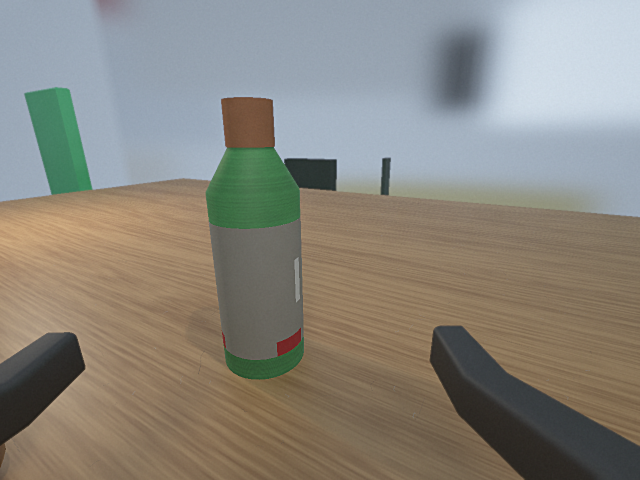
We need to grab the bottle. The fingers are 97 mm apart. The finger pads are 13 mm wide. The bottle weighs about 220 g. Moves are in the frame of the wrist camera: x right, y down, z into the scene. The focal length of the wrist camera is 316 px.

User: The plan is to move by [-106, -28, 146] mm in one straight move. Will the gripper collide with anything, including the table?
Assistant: Yes

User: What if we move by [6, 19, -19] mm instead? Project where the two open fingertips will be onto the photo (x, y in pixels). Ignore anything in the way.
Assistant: [44, 470] and [487, 460]

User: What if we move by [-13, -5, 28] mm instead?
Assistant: [105, 309] and [369, 305]

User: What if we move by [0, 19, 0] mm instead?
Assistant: [81, 422] and [431, 414]
